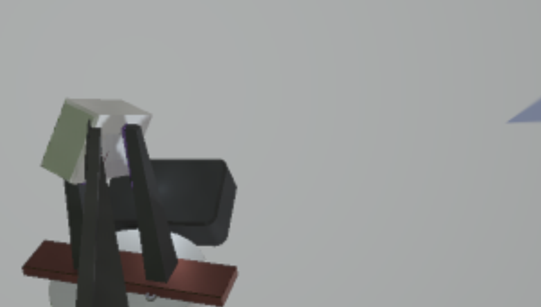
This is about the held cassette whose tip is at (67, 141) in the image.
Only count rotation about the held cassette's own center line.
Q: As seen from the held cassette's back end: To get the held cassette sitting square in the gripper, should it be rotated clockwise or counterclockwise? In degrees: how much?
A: clockwise, 21°
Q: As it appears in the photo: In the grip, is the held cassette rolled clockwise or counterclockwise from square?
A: clockwise
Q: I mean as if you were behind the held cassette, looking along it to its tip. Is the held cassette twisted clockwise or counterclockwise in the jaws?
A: counterclockwise
